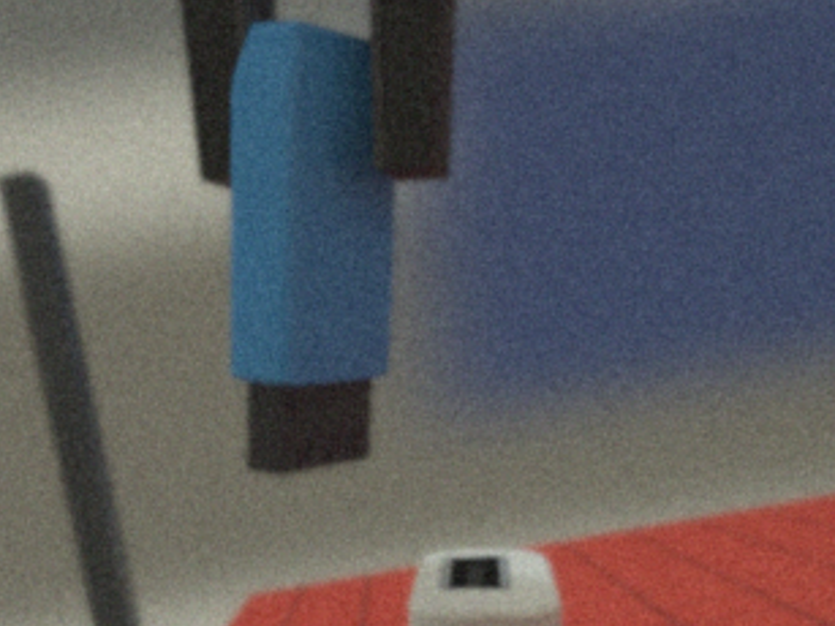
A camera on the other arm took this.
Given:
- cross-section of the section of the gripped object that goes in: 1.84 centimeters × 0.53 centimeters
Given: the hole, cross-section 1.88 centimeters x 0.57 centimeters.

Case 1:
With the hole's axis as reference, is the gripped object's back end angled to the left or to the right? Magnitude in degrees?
right, 4°
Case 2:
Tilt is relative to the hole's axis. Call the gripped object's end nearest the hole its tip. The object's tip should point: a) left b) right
b
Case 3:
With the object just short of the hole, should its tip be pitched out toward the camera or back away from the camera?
Out toward the camera
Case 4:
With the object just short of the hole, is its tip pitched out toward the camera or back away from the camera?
Back away from the camera
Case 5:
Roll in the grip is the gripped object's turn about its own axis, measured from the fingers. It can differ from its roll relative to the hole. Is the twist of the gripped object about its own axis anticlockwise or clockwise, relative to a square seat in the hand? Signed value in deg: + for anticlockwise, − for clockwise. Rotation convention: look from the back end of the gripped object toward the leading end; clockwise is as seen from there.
-22
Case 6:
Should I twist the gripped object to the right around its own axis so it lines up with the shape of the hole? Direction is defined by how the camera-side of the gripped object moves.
yes
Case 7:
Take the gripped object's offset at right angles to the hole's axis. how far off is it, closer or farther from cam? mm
farther, 18.0 mm
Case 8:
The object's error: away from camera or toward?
Away from the camera.
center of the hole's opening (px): (475, 572)
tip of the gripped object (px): (310, 464)
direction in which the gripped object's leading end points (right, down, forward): [-0.04, 0.96, 0.29]
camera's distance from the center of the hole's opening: 14.0 cm
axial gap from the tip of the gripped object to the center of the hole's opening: 11.1 mm
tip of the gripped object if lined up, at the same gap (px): (473, 475)
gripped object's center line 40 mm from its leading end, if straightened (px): (295, 128)
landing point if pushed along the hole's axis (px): (314, 550)
